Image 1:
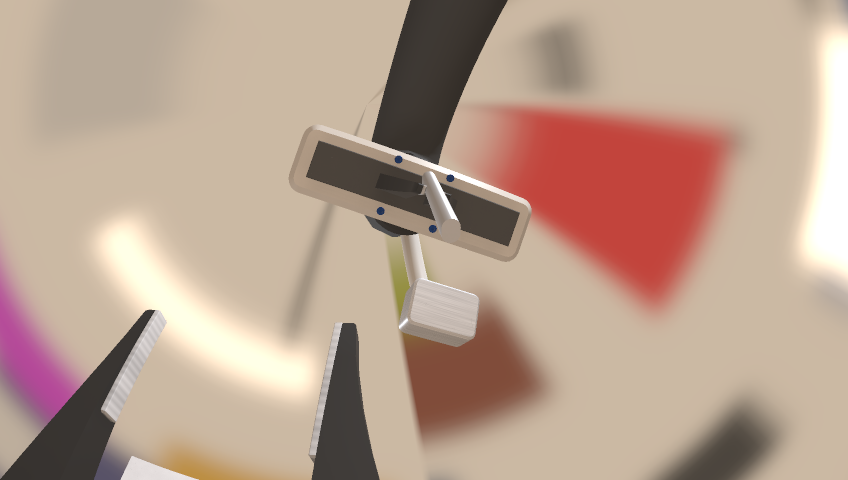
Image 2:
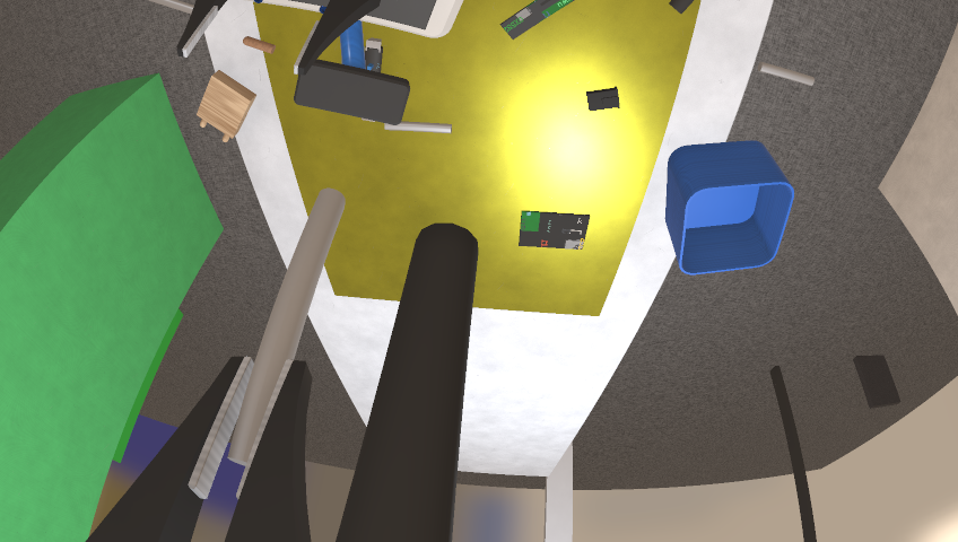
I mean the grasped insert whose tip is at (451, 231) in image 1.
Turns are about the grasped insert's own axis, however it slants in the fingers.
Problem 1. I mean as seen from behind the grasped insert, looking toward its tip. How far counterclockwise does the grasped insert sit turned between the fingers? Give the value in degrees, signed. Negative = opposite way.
-20

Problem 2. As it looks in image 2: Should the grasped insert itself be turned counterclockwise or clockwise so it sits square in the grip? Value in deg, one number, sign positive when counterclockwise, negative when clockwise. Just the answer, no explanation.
20
